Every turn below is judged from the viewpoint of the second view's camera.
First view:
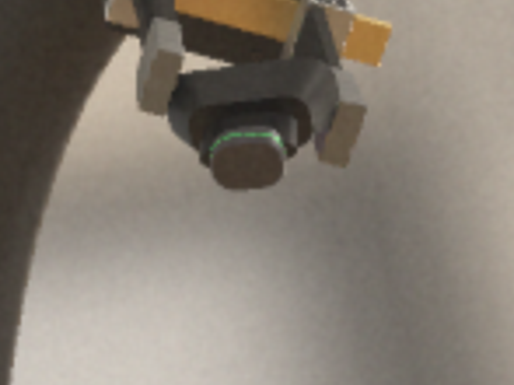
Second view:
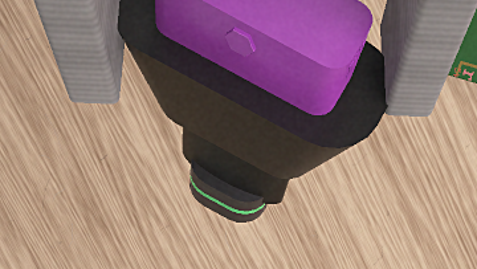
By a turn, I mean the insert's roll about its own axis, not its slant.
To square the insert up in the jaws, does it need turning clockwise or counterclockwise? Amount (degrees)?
counterclockwise, 26.4°
